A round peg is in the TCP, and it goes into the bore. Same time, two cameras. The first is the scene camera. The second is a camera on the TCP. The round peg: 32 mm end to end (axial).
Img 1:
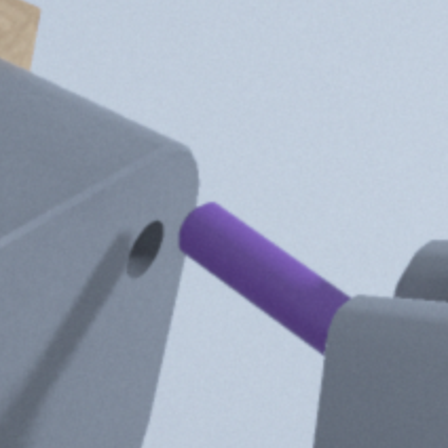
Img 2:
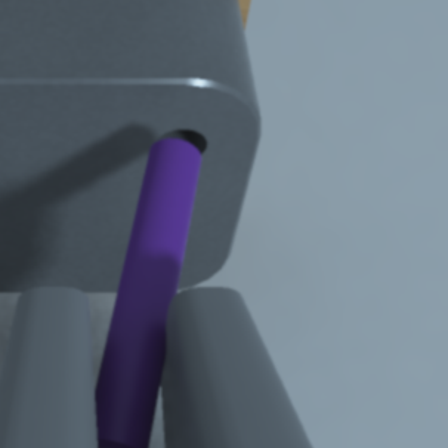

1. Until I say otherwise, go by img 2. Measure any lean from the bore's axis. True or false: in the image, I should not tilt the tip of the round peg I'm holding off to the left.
False
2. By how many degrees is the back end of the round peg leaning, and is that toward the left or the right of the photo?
14°, toward the left.
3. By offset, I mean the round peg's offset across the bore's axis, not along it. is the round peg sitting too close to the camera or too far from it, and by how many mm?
too close to the camera, 5.8 mm
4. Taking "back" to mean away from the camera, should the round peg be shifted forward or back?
back
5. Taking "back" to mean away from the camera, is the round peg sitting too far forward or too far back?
too far forward
